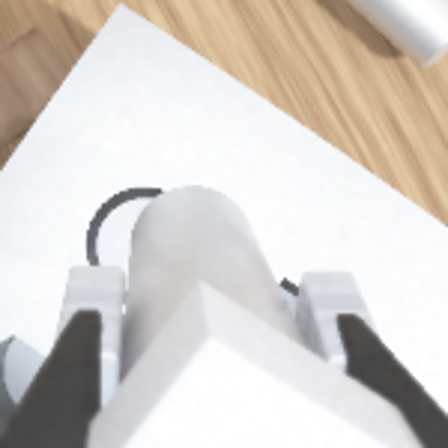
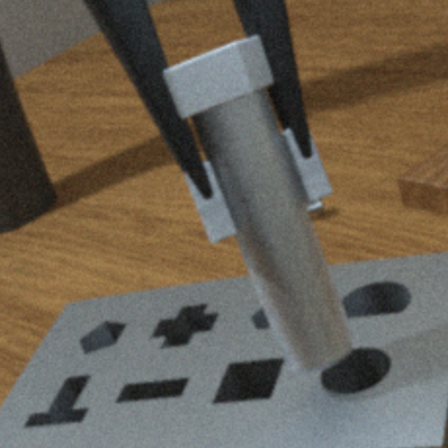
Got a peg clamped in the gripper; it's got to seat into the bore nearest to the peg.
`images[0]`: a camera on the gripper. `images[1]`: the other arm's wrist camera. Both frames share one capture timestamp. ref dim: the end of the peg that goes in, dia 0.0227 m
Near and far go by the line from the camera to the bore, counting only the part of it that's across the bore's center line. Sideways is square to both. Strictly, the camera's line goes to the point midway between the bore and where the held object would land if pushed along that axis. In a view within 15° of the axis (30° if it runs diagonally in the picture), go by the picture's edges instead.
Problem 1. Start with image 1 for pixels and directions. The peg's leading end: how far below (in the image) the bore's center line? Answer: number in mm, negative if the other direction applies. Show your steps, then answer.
Tip at (191, 242), bore at (144, 245)
Gap along the axis ≈ 9.5 mm
Pushed straight in, it lands at (189, 243)
Its miss has a component of 1.7 px up in the image
Scale that way ≈ 5.1 px/mm
Offset = 1.7 / 5.1 = 0.3 mm
=> -0.3
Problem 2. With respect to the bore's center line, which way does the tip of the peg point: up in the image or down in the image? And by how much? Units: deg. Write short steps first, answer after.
Tip at (191, 242)
50 mm back along its center line: (210, 345)
If it were straight, that would be at (211, 238)
The difference has a component of 108.0 px down in the image
At about 7.77 px/mm, that's 108.0 / 7.77 = 13.9 mm
Its back end leans asin(13.9 / 50) = 16° that way, so its tip points up in the image
=> 16° up
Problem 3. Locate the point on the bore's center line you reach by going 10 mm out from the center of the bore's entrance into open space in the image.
(143, 244)
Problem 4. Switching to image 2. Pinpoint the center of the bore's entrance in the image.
(355, 370)
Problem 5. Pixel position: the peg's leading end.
(323, 359)
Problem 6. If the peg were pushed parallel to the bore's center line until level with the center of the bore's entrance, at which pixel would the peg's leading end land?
(331, 382)
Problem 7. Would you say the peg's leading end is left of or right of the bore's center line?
left
